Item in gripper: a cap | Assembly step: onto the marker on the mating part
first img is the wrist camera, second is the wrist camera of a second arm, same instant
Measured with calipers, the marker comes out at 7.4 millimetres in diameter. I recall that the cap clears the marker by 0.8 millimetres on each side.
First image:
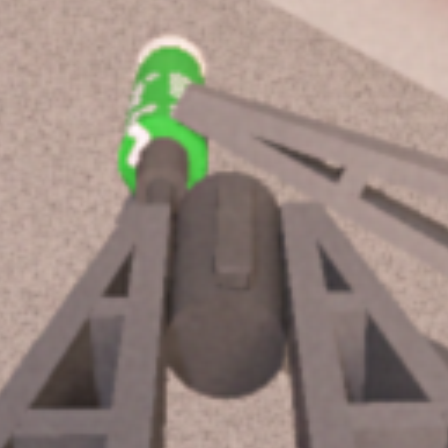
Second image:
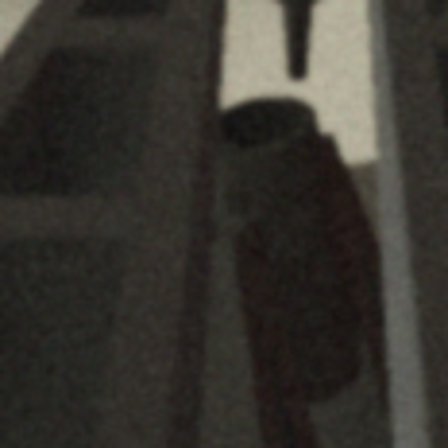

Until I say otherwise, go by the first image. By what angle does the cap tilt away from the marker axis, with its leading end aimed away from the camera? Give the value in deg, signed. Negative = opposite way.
-10
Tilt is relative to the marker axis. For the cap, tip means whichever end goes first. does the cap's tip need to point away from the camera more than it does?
yes
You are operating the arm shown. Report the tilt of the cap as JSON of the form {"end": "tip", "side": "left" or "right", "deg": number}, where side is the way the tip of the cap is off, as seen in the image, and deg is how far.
{"end": "tip", "side": "right", "deg": 2}
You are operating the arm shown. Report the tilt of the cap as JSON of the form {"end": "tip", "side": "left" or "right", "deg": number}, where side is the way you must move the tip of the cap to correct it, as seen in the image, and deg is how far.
{"end": "tip", "side": "left", "deg": 2}
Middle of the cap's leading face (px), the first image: [228, 216]
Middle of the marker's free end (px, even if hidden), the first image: [159, 214]
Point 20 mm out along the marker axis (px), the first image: [154, 269]
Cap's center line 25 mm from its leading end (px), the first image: [225, 327]
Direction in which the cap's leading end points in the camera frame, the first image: [0.02, -0.41, 0.91]
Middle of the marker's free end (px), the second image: [297, 77]
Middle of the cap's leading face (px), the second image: [258, 122]
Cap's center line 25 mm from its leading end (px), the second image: [300, 336]
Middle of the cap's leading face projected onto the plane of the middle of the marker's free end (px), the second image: [258, 113]
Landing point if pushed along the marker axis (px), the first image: [228, 213]
